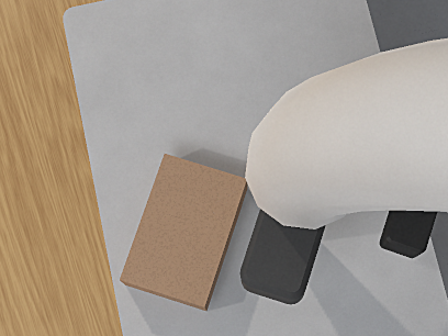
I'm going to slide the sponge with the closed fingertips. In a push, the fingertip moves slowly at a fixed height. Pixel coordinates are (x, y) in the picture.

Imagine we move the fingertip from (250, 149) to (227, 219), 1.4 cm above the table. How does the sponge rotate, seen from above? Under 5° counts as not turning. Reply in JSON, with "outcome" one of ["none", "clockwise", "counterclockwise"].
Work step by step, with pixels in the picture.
In the picture, it goes mostly down.
The center of mass is at (185, 232).
The push's line passes right of the center of mass.
Pushing down, right of the center of mass, turns it clockwise.
Answer: {"outcome": "clockwise"}
